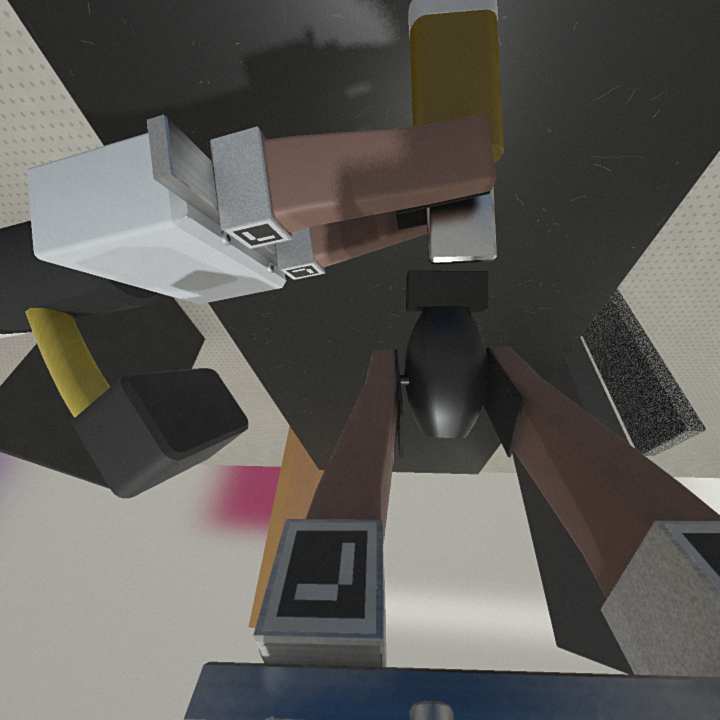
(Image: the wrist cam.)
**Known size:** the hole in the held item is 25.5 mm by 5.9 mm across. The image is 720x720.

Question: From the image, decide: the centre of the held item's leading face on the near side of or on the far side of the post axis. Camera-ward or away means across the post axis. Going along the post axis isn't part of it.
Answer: Far side
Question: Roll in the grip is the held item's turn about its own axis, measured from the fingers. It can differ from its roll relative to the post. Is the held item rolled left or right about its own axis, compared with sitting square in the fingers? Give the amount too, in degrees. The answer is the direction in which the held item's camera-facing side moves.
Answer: 0.0°
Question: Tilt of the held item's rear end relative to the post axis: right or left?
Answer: Left
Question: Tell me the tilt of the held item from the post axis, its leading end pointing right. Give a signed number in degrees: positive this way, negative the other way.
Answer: 2.8
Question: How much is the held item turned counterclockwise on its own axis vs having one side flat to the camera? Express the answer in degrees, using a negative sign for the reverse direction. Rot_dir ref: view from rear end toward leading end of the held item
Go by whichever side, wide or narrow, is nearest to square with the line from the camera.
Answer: -10.8
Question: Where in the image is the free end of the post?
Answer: (462, 261)
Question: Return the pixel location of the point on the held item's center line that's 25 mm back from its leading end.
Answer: (444, 339)
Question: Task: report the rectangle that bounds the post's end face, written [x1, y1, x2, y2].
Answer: [431, 259, 492, 263]
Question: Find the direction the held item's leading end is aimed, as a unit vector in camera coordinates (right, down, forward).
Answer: [0.03, -1.00, 0.05]
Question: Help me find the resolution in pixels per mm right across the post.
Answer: 2.9
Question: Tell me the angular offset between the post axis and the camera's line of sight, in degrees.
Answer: 72.0
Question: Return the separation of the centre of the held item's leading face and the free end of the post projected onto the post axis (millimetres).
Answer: 2.5
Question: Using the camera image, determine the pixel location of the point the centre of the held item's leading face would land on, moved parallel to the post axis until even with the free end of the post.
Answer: (445, 268)
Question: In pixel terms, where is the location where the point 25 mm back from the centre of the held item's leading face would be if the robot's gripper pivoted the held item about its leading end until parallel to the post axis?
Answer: (448, 339)
